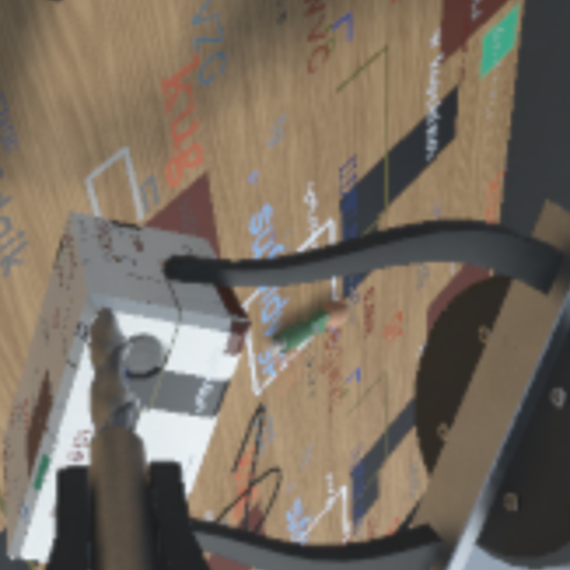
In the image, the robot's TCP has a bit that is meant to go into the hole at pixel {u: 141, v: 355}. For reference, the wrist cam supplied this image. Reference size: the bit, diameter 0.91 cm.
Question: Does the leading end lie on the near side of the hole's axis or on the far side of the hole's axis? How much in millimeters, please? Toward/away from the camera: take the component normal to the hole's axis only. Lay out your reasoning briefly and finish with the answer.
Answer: Leading end at (109, 326), hole at (141, 355)
Gap along the axis ≈ 0.8 mm
Pushed straight in, it lands at (109, 324)
Its miss has a component of 39.3 px to the near side
Scale that way ≈ 4.08 px/mm
Offset = 39.3 / 4.08 = 9.6 mm
Final answer: 9.6 mm to the near side

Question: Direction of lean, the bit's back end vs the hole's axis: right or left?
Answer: Left

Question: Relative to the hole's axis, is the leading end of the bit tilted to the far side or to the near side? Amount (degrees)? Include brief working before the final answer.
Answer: If it were straight, the bit would be seen about 31° from end-on
It's seen about 24° from end-on
Its back end leans 31 - 24 = 7° to the near side, so its leading end points to the far side
Final answer: 7° to the far side

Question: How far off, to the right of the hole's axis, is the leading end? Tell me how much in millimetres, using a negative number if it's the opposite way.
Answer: -4.8
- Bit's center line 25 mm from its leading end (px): (113, 382)
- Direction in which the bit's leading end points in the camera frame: [-0.05, -0.21, 0.98]
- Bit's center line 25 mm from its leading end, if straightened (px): (127, 395)
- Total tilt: 9°
